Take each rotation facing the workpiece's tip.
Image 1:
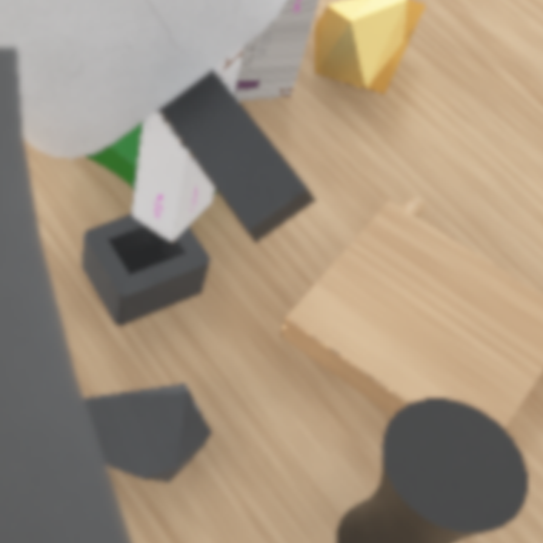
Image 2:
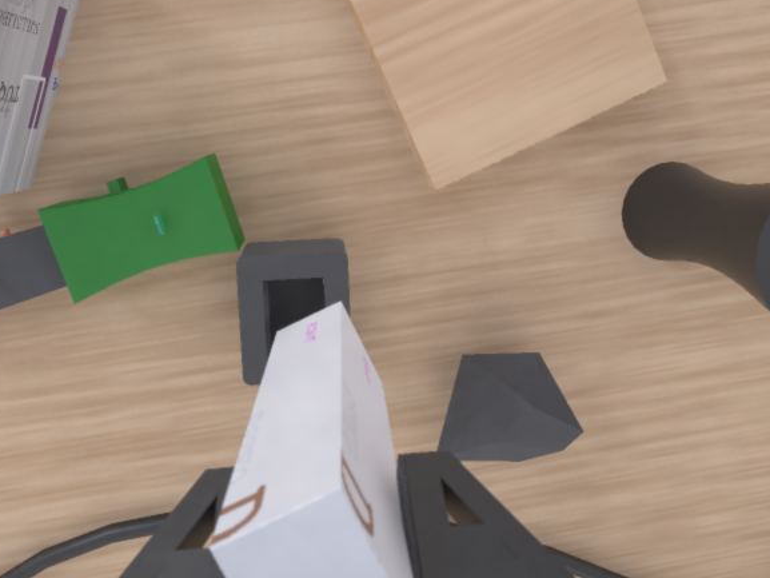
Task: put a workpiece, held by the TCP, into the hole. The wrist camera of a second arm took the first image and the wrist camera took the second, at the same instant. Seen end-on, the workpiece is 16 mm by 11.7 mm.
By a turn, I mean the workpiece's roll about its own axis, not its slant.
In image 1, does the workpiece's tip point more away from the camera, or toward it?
Away
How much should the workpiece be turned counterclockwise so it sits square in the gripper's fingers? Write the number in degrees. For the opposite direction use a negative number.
24
